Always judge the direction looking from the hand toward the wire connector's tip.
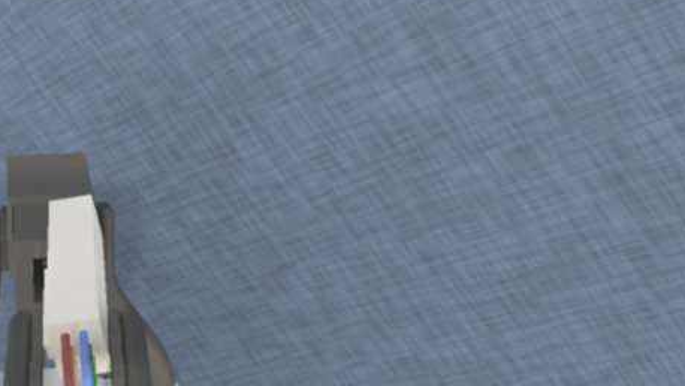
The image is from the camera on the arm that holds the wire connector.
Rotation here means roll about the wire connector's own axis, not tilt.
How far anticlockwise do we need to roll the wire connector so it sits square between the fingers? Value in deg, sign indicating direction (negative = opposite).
-11
